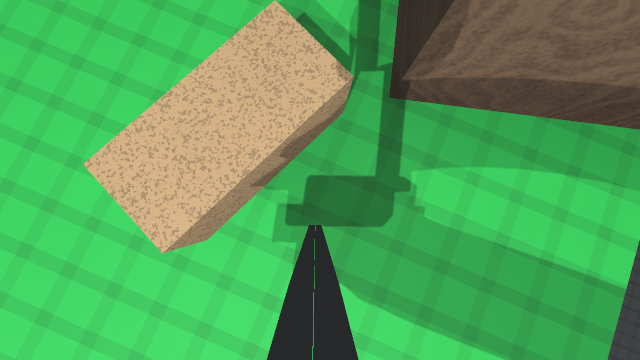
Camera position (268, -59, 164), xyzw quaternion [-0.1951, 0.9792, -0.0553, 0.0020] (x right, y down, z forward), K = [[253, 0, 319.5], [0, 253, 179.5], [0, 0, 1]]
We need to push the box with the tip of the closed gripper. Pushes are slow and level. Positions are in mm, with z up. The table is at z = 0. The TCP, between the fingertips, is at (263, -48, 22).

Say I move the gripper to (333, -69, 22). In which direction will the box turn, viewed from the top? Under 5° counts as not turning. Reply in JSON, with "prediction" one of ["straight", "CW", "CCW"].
{"prediction": "CW"}

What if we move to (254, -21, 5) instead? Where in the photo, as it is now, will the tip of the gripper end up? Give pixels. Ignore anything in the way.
(312, 273)
